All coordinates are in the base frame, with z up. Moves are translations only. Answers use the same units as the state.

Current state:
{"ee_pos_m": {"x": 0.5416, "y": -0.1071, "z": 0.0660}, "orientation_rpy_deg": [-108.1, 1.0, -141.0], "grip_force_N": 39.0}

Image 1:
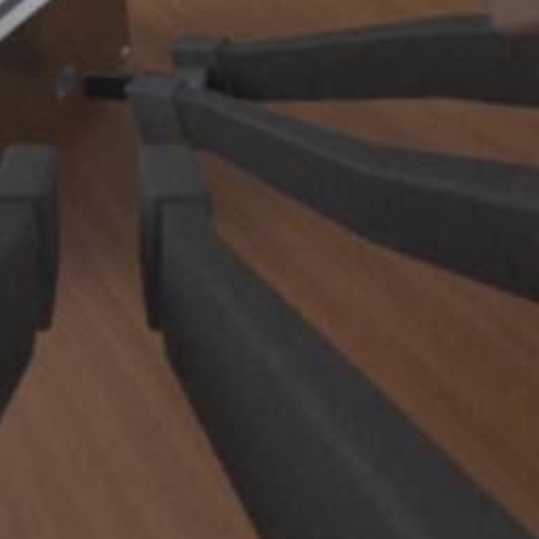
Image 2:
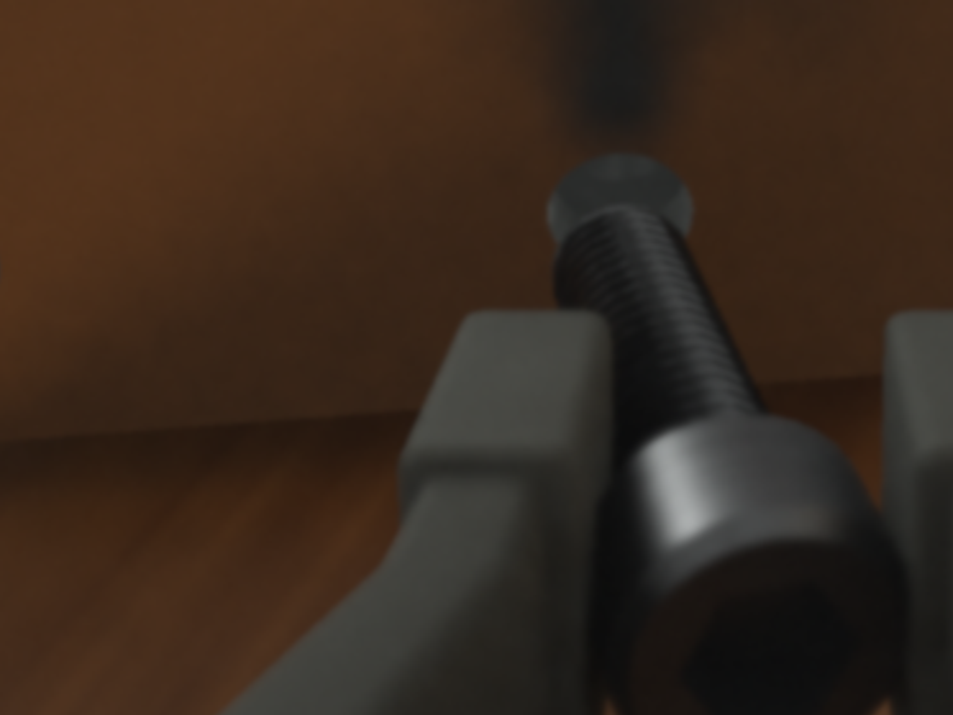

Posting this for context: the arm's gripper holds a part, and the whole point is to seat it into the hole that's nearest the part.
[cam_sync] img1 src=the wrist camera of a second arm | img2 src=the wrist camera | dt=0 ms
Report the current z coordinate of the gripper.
0.0660
